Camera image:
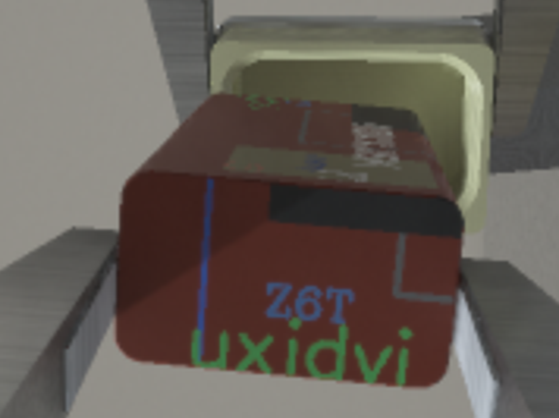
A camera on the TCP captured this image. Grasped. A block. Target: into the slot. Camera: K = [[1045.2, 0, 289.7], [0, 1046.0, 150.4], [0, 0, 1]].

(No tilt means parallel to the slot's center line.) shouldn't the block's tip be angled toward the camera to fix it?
yes

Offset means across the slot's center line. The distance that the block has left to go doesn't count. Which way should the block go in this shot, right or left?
It should go right.

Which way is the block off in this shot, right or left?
It's off to the left.

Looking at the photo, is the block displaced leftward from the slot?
Yes

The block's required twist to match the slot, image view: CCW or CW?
CCW
